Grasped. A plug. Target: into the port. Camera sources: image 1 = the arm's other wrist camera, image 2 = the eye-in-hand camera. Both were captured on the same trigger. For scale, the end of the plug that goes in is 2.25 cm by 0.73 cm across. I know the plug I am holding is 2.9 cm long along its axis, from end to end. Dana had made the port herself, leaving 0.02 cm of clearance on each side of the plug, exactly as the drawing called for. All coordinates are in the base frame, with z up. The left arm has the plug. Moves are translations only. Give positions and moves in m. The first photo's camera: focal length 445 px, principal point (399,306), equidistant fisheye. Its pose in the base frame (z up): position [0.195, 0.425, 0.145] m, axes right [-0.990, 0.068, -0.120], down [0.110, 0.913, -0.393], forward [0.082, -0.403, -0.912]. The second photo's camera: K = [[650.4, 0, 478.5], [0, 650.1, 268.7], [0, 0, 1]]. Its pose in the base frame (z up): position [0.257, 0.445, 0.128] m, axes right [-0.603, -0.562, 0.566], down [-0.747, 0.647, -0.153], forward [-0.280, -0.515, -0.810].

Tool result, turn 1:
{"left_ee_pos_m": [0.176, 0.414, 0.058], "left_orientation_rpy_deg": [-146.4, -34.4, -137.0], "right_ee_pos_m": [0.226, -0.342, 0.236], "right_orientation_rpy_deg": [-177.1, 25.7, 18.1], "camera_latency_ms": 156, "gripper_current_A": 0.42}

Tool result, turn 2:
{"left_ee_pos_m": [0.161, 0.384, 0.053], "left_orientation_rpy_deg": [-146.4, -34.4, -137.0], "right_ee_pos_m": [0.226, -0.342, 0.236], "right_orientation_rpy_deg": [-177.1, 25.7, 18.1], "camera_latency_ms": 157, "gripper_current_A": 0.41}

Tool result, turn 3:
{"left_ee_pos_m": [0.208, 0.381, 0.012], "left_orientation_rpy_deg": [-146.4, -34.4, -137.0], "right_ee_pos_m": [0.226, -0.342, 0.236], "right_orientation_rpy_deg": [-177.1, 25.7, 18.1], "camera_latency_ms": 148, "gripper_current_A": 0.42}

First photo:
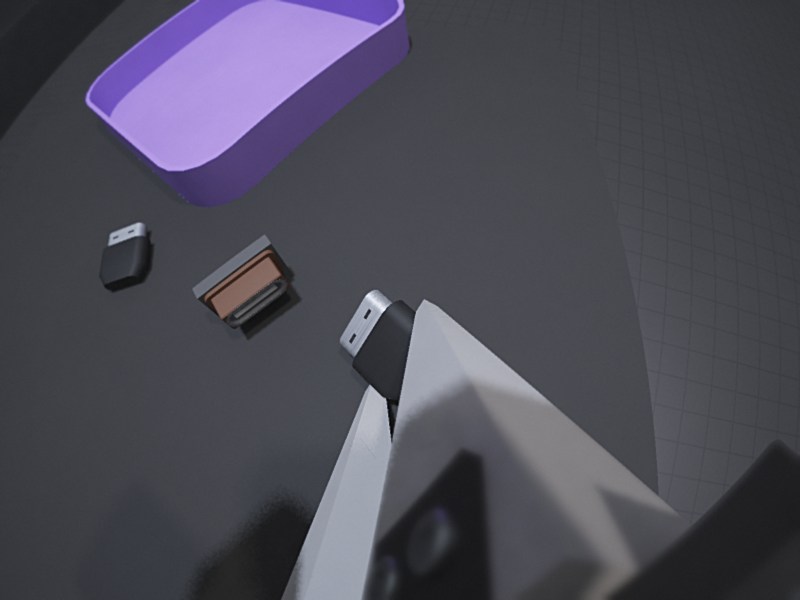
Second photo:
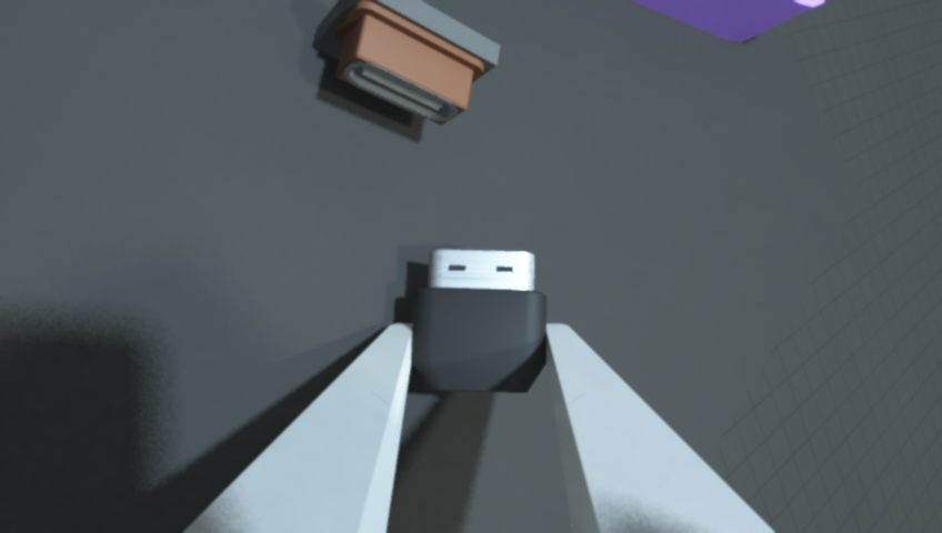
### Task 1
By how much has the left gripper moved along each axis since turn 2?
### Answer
[0.047, -0.003, -0.041]
